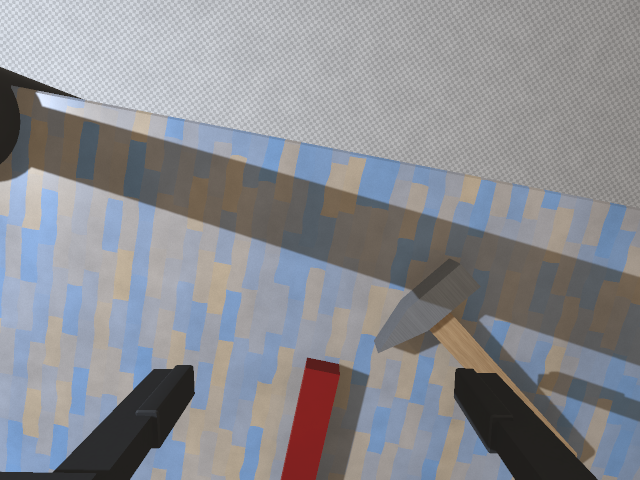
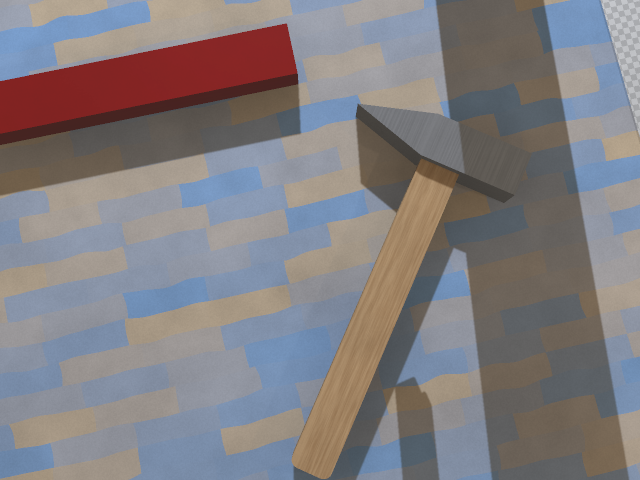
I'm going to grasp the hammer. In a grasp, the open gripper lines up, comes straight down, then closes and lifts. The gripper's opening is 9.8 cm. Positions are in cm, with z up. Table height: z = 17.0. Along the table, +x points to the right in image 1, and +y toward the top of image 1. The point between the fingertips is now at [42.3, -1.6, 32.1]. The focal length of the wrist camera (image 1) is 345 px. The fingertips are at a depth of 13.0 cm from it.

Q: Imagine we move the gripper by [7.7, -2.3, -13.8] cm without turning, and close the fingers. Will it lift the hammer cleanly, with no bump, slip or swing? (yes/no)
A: yes

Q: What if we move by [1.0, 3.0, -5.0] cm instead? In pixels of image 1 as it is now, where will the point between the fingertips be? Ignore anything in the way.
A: [342, 272]

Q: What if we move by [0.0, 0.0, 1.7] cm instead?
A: [323, 409]
